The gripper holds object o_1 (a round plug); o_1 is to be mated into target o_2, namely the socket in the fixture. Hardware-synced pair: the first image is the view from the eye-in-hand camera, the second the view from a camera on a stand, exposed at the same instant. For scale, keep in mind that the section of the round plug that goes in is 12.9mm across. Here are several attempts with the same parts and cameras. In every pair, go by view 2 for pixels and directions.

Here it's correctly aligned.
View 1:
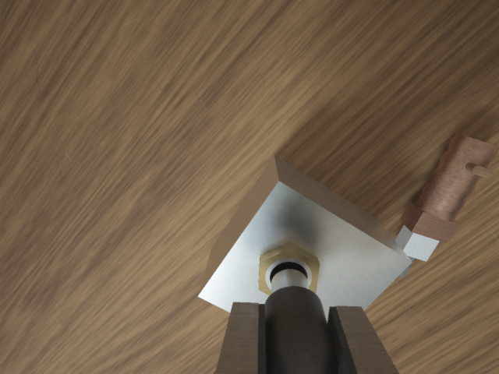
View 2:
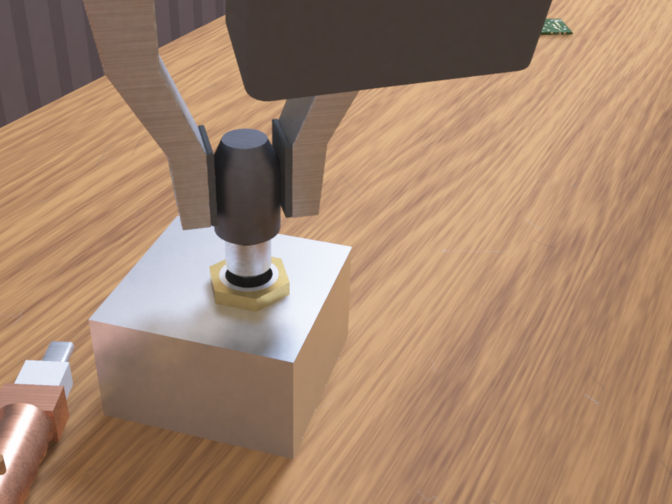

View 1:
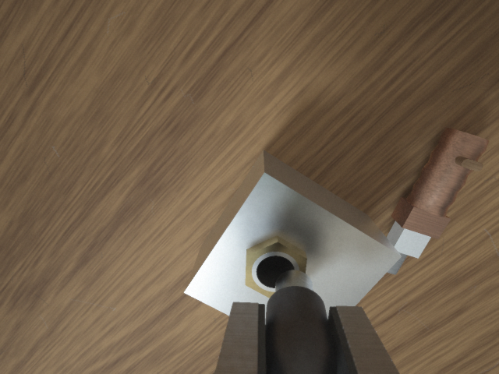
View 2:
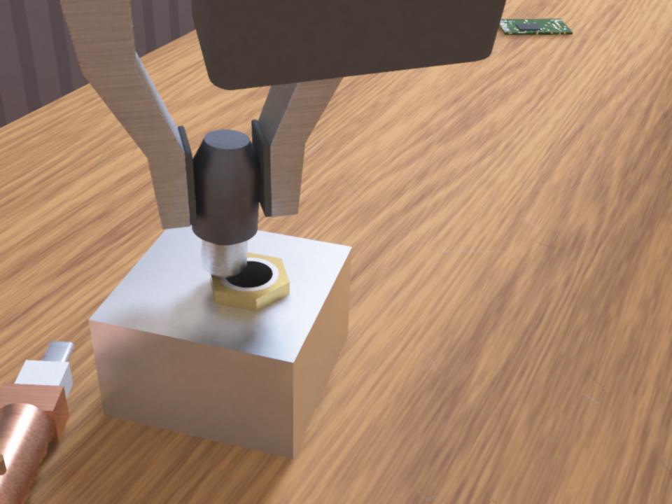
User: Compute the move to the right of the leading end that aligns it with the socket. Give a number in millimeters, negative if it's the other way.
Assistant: 7.1
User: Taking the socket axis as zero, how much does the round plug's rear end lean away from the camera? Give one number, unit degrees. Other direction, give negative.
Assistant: 0
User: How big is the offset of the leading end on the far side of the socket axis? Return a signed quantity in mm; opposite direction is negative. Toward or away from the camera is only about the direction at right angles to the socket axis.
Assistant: 2.6
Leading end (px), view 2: (223, 268)
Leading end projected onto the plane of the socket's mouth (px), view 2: (224, 270)

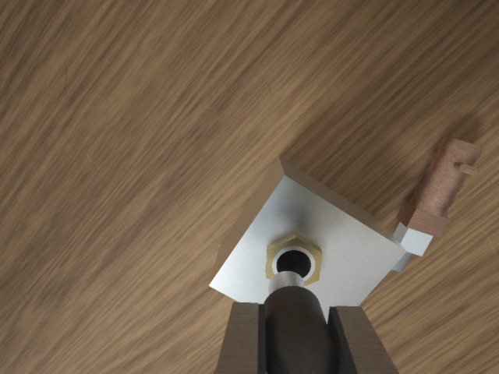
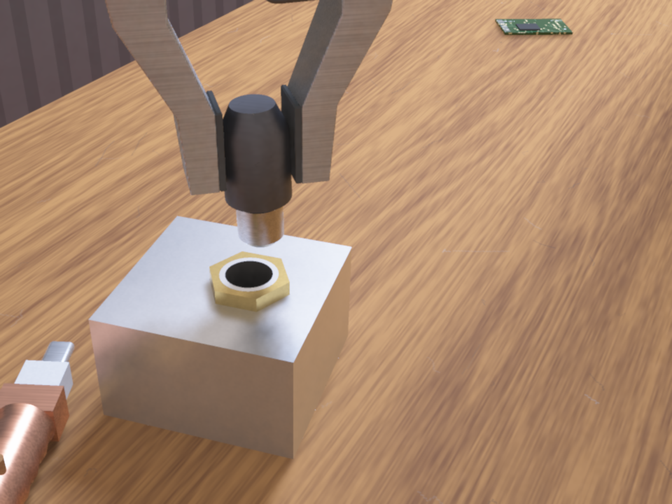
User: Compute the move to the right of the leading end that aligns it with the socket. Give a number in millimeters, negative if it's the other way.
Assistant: -3.8
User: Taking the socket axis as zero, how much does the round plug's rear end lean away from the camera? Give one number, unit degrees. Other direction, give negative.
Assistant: 0
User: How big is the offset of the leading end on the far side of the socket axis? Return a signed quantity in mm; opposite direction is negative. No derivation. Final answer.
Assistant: 1.2
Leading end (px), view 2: (261, 238)
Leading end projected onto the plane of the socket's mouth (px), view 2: (262, 271)

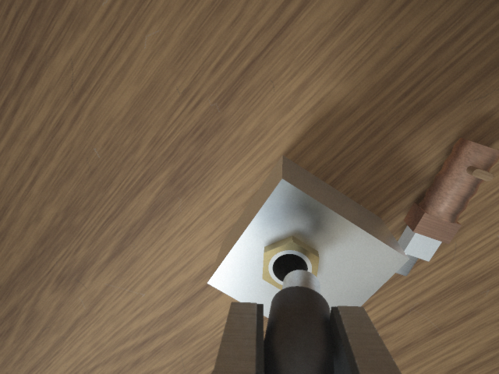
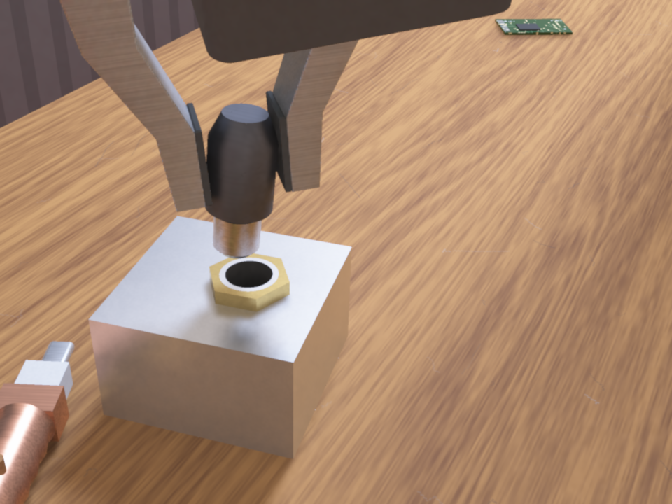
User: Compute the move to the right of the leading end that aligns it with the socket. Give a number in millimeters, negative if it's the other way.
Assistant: 3.4
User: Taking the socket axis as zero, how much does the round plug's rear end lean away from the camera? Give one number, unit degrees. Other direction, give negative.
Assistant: 1
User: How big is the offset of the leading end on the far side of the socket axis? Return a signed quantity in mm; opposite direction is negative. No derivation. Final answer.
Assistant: -2.6
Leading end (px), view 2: (235, 249)
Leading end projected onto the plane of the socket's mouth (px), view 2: (237, 279)

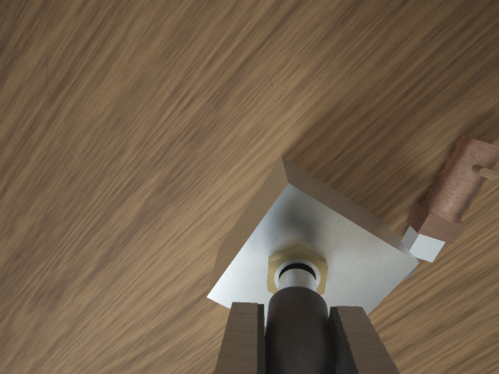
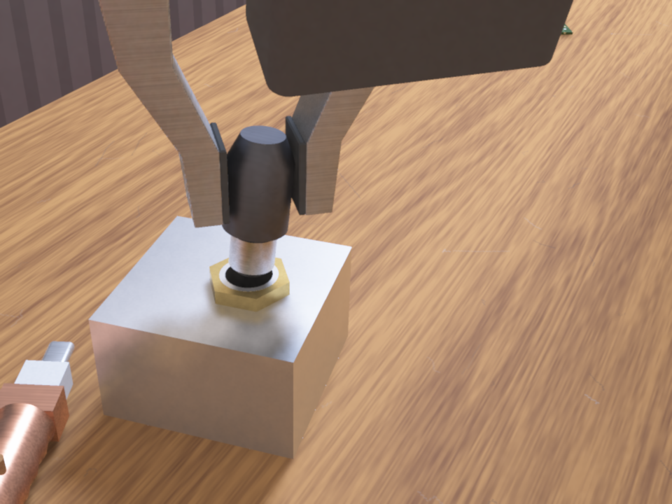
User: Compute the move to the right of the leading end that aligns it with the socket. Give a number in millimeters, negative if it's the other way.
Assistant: -0.6
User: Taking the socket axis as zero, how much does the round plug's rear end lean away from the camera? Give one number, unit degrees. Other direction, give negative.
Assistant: 3
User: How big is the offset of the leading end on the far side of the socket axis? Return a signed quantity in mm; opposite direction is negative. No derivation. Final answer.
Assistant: -1.4
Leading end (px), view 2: (251, 268)
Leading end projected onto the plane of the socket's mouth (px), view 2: (251, 276)

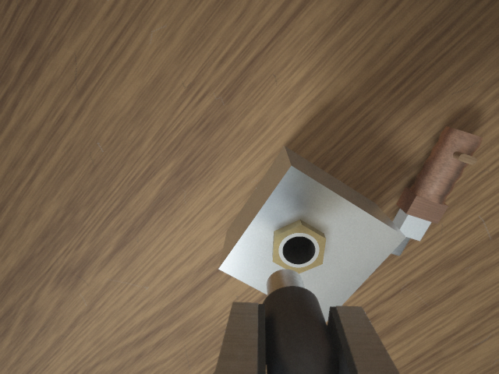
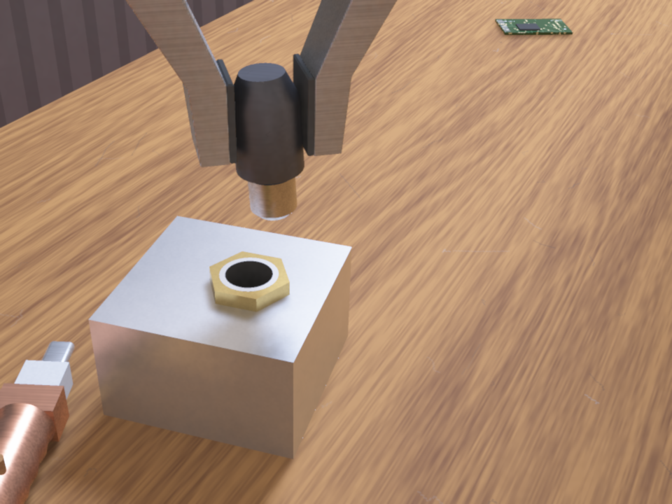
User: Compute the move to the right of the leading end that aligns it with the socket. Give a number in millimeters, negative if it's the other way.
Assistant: -7.5
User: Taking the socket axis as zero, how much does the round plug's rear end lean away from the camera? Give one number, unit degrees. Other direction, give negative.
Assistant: -1
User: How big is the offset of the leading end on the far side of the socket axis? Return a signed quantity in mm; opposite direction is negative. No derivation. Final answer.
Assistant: 1.6
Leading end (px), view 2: (274, 211)
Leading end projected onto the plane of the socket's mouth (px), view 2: (275, 270)
